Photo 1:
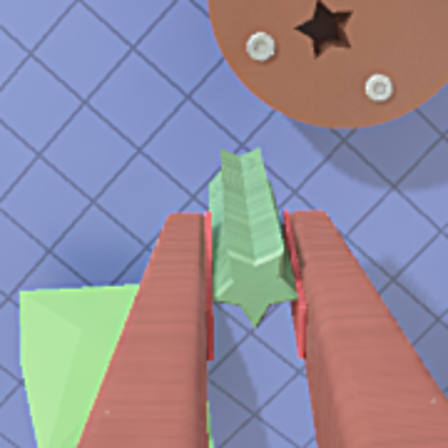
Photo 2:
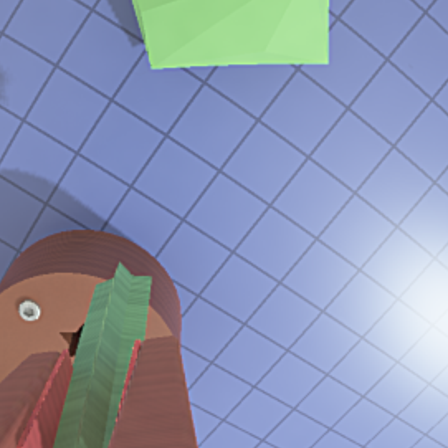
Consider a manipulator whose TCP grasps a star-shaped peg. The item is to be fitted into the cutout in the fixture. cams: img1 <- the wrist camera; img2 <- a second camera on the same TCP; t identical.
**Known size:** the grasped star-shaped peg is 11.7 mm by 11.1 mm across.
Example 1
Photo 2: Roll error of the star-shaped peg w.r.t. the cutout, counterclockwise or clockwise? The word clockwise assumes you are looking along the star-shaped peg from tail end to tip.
counterclockwise
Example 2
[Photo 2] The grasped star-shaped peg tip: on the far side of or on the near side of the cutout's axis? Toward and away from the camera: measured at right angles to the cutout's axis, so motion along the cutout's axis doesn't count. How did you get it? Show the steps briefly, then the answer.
Tip at (125, 287), cutout at (82, 343)
Gap along the axis ≈ 21.2 mm
Pushed straight in, it lands at (133, 246)
Its miss has a component of 106.2 px to the near side
Scale that way ≈ 3.51 px/mm
Offset = 106.2 / 3.51 = 30.3 mm
Final answer: near side
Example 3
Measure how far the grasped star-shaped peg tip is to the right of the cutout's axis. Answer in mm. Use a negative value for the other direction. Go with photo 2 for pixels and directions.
6.7
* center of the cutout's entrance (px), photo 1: (326, 29)
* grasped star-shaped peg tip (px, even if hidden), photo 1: (240, 173)
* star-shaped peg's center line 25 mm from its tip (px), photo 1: (245, 213)
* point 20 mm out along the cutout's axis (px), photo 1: (340, 39)
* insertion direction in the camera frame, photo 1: [-0.08, -0.23, 0.97]
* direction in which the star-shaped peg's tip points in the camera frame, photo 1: [-0.08, -0.23, 0.97]
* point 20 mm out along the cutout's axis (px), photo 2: (70, 389)
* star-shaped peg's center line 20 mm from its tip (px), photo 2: (115, 340)
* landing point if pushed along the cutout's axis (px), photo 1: (236, 147)
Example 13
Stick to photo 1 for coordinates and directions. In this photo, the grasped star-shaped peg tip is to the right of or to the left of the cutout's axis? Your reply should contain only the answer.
left
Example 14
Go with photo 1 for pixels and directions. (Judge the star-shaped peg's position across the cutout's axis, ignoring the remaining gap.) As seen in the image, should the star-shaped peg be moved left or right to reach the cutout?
Right
